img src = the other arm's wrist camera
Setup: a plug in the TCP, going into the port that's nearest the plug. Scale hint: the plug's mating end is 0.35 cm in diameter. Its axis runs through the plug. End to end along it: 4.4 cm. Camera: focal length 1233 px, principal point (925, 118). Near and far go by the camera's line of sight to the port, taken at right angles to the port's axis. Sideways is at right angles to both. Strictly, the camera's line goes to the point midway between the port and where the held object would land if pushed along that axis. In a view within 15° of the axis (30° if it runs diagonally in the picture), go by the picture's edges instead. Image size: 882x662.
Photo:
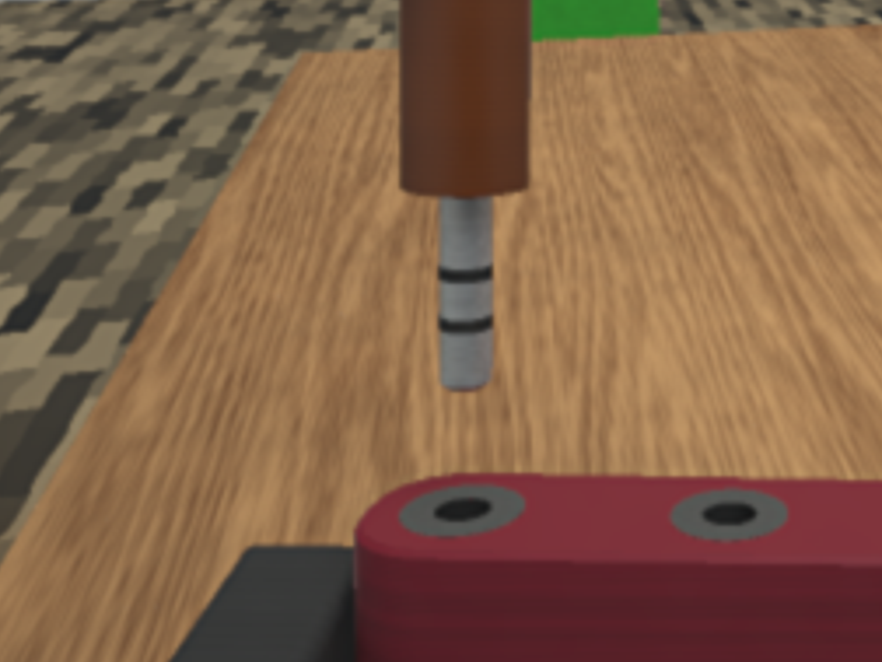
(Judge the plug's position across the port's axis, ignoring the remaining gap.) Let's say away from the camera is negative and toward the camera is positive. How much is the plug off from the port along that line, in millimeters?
+6.9 mm
